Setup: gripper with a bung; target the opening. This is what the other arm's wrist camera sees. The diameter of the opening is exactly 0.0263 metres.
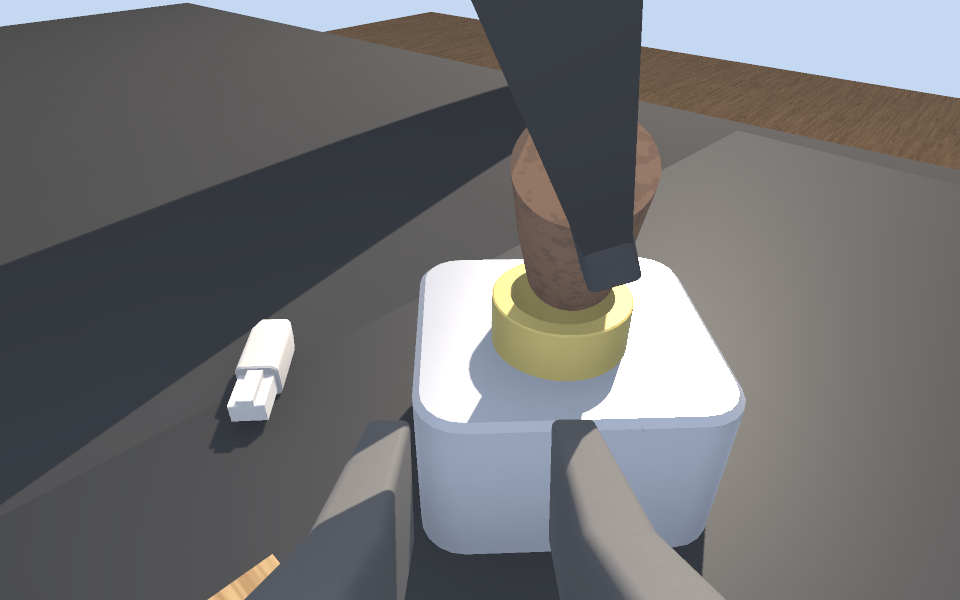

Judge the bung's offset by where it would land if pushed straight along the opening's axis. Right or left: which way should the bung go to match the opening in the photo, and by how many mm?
Left, 1.6 mm
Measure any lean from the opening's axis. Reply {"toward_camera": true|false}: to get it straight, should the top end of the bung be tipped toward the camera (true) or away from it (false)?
{"toward_camera": false}
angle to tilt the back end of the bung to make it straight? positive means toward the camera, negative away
-33°
